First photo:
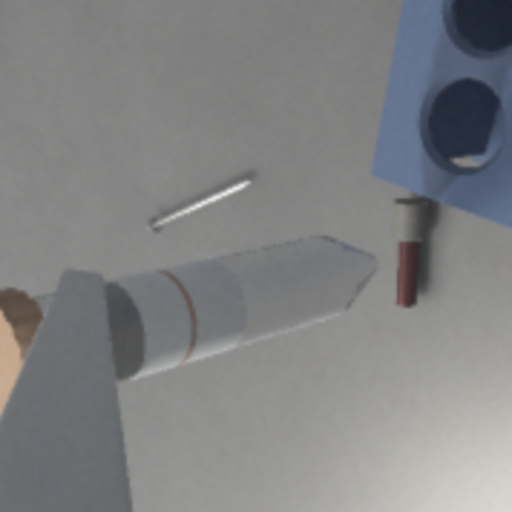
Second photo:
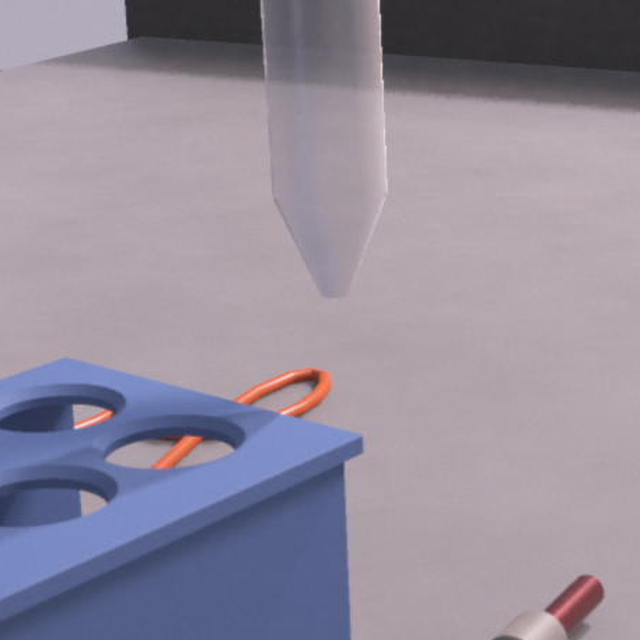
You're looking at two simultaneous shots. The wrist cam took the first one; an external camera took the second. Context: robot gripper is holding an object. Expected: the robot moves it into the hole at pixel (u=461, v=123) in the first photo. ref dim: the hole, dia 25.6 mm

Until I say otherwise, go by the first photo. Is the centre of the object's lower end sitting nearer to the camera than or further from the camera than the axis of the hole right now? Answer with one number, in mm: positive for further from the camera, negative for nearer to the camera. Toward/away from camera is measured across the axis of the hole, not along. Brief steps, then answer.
The first photo: tip at (371, 263), hole at (461, 123)
The second photo: tip at (335, 294), hole at (169, 440)
Let g be the gap along the axis, d the offset away from the first photo's camera, and s the offset downward in the first photo
s ≈ 34.7 mm
In the first photo it looks 28.6 mm out along the axis: 0.56 g + 0.82 d - 0.09 s = 28.6
In the second photo it looks 27.2 mm out along the axis: 0.94 g - 0.12 d + 0.33 s = 27.2
Solving: g = 20.0 mm, d = 25.1 mm
Answer: 25.1
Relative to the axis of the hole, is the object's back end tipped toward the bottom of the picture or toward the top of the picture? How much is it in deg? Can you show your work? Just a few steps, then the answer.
Tip at (371, 263)
50 mm back along its center line: (248, 296)
If it were straight, that would be at (246, 294)
The difference has a component of 1.3 px toward the bottom of the picture
At about 3.91 px/mm, that's 1.3 / 3.91 = 0.3 mm
Its back end leans asin(0.3 / 50) = 0° that way
Answer: 0 deg
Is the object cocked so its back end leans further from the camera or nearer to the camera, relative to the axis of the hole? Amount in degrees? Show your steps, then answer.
Tip at (371, 263)
50 mm back along its center line: (248, 296)
If it were straight, that would be at (246, 294)
The difference has a component of 1.8 px nearer to the camera
At about 2.62 px/mm, that's 1.8 / 2.62 = 0.7 mm
Its back end leans asin(0.7 / 50) = 1° that way, so its tip points further from the camera
Answer: Nearer, 1 deg
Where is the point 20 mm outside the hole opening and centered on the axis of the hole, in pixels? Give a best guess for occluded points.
(418, 128)
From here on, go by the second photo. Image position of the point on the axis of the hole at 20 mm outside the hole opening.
(162, 341)
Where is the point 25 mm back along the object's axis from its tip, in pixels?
(328, 174)
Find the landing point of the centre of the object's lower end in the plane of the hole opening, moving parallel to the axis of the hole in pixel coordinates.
(338, 387)
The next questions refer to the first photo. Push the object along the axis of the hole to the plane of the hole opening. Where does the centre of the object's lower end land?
(413, 253)
